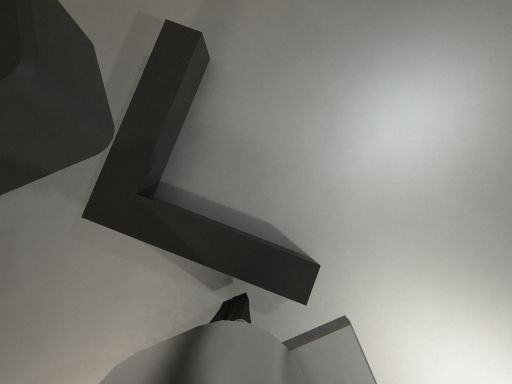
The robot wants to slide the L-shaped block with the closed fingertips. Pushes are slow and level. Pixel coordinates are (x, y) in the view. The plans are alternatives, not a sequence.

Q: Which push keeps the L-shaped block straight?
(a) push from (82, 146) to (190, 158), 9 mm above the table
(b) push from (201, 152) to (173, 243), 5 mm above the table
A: (b)

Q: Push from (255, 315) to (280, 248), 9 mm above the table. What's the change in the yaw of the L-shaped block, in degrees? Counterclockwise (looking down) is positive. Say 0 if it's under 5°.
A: 15

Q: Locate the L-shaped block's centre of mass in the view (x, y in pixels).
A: (184, 183)

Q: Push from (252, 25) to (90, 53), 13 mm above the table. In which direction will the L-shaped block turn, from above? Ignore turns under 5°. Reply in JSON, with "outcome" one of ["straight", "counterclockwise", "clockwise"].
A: {"outcome": "counterclockwise"}

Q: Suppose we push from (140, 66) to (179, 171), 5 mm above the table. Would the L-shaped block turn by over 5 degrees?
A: Yes
